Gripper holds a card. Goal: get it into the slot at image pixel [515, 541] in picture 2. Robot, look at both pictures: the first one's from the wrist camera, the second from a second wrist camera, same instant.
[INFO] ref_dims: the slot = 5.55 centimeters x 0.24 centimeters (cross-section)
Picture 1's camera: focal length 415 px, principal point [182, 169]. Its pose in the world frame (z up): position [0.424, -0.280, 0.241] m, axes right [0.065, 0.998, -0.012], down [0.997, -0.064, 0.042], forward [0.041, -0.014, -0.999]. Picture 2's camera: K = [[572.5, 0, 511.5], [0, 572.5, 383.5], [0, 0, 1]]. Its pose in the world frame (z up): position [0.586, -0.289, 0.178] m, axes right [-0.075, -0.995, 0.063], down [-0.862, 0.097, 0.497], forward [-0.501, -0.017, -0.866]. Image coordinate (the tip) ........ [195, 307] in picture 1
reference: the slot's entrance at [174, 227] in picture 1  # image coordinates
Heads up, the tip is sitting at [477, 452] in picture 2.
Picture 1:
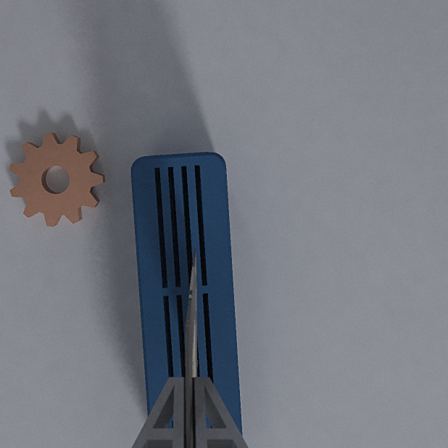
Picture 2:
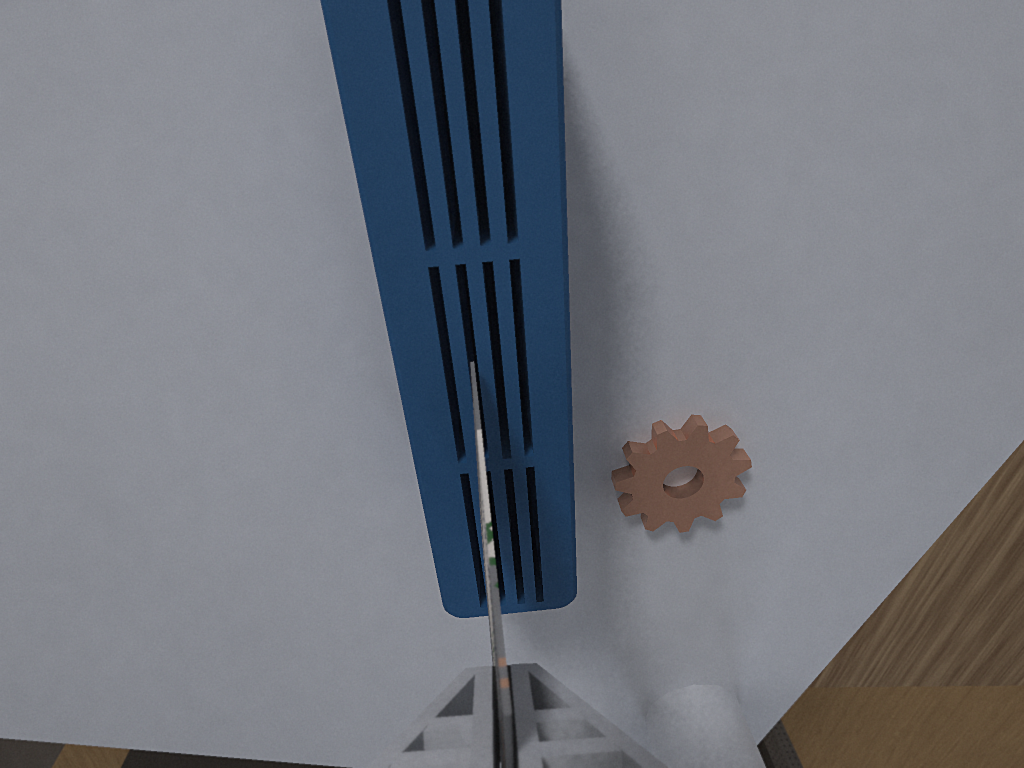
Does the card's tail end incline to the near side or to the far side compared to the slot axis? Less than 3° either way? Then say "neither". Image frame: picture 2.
neither

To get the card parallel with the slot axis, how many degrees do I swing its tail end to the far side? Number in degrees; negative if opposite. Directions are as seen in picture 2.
0

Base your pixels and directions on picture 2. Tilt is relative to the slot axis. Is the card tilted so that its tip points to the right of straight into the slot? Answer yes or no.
no

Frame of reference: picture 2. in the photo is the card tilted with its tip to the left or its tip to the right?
left

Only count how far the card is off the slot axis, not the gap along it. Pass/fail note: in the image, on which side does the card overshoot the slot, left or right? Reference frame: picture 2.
Left

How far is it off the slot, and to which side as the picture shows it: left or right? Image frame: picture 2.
9.0 mm to the left

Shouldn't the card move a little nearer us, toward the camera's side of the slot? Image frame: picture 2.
No

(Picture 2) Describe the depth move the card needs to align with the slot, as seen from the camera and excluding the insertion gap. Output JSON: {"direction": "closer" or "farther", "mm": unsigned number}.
{"direction": "farther", "mm": 36.3}

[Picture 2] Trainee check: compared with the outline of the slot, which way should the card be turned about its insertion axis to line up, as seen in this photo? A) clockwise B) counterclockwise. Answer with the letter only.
B

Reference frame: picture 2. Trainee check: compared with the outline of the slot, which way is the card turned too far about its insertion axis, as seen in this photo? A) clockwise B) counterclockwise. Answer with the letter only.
A
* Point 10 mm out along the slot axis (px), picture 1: [173, 231]
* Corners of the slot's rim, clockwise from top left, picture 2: [503, 469], [512, 468], [525, 603], [517, 604]
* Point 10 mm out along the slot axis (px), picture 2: [517, 567]
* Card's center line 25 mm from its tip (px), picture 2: [483, 517]
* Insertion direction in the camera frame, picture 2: [-0.06, -0.50, 0.87]
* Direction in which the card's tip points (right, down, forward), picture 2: [-0.11, -0.49, 0.87]
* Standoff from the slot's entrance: 2.8 mm
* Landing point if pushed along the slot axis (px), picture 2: [477, 445]
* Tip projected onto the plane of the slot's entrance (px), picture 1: [195, 305]
